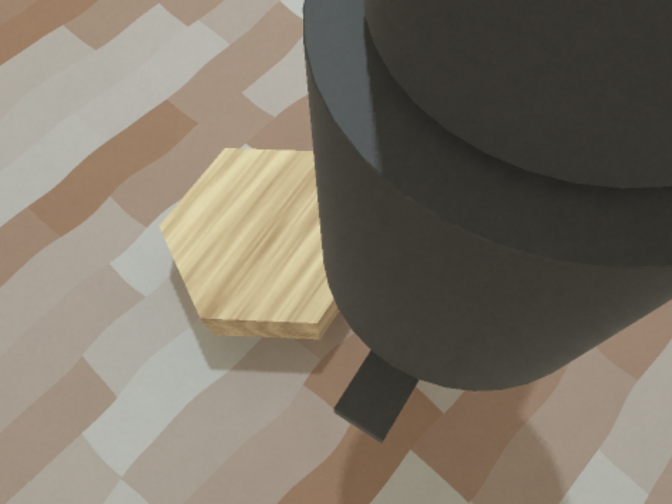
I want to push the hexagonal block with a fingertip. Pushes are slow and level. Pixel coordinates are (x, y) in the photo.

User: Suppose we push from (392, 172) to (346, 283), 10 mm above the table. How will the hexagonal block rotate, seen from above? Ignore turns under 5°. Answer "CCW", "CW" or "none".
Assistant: CW
